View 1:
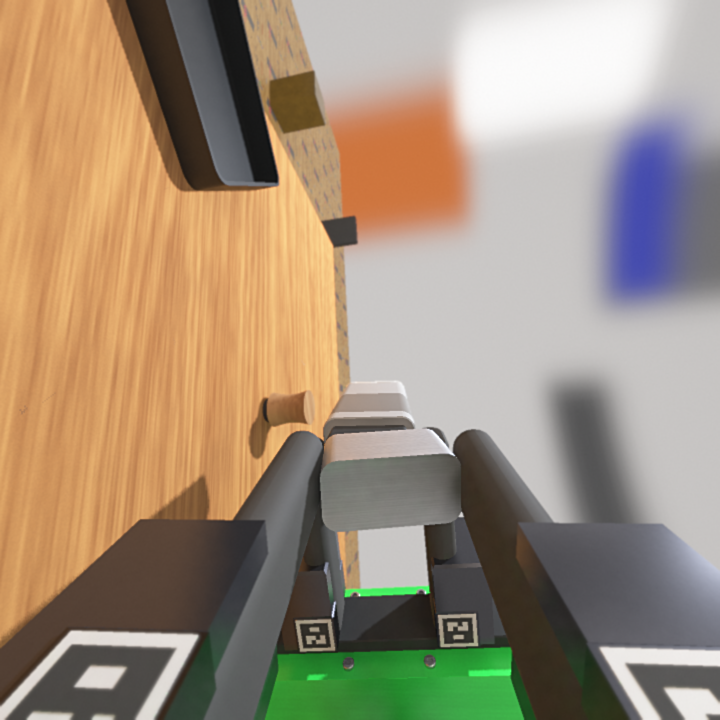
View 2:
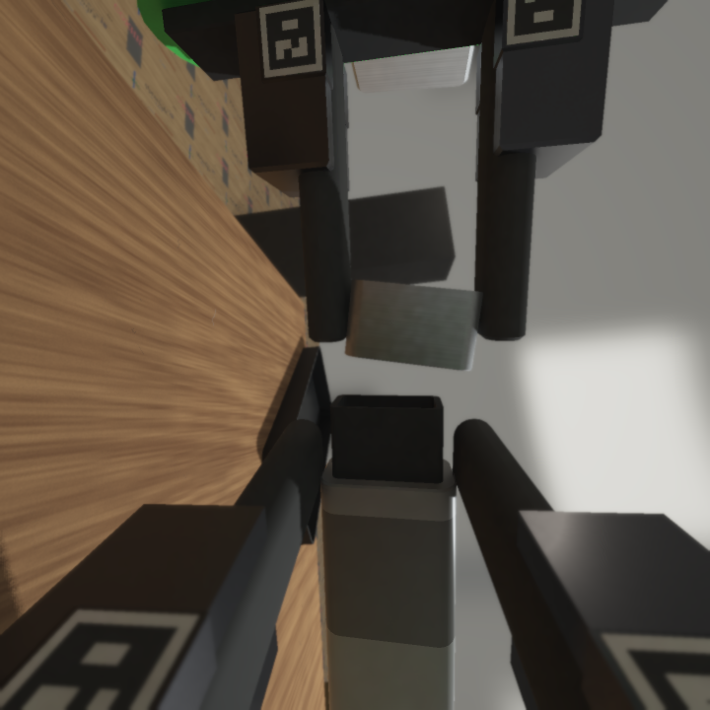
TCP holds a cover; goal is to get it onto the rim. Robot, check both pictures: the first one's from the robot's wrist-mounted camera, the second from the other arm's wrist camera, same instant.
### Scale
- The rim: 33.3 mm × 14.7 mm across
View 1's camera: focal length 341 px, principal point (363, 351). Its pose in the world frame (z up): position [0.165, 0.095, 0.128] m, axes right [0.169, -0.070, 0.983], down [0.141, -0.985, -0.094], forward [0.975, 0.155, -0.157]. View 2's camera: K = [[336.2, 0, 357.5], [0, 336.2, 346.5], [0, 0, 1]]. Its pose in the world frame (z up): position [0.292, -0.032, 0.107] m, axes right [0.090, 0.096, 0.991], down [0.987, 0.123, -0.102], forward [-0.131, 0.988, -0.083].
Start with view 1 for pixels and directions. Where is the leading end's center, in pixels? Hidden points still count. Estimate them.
(382, 459)

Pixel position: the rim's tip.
(366, 462)

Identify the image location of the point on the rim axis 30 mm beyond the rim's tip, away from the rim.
(361, 505)

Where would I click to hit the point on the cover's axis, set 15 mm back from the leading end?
(388, 479)

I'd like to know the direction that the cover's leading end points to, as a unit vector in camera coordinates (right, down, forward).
[-0.07, -0.08, 0.99]

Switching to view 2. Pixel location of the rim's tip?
(386, 401)

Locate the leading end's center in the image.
(406, 358)

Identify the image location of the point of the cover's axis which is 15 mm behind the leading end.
(412, 312)

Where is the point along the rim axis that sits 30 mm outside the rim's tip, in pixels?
(385, 303)

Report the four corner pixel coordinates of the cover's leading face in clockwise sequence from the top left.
(341, 355), (352, 348), (462, 361), (474, 372)

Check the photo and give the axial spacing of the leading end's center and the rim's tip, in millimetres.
12.2

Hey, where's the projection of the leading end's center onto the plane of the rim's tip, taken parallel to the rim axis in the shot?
(406, 396)

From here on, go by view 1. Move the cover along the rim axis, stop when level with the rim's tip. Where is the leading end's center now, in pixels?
(382, 446)

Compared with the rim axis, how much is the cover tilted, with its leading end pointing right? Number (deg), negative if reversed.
-7

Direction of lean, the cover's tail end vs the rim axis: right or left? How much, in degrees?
7 degrees right

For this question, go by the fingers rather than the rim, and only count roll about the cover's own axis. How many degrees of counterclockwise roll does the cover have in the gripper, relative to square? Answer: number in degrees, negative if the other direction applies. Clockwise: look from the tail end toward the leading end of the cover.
+1

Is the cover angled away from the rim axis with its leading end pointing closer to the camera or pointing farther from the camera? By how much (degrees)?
1 degree farther

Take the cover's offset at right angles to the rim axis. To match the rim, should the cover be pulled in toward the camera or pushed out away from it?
Pushed out

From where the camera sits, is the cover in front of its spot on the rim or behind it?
in front
